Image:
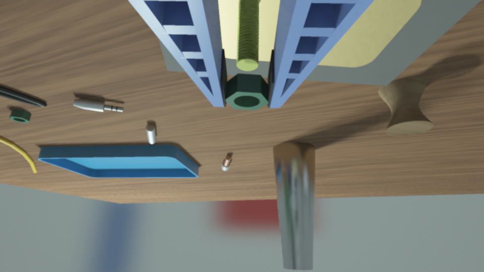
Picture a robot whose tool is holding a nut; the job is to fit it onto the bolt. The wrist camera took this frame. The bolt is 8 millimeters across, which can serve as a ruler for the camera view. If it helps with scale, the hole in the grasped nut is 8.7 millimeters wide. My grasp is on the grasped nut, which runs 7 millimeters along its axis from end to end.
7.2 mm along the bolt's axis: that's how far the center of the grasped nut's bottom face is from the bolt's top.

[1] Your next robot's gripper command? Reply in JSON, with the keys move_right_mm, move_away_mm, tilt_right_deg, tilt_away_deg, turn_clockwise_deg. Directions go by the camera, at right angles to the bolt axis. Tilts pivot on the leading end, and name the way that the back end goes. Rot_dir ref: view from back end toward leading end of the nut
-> {"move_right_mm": -0.1, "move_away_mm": 0.1, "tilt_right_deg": 0, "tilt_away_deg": 0, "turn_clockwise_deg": 0}
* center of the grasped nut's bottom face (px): (247, 83)
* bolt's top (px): (247, 65)
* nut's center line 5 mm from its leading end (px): (247, 96)
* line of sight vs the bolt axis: 57°
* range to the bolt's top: 10.5 cm
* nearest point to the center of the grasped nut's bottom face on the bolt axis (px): (247, 83)
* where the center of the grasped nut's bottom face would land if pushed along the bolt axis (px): (247, 65)
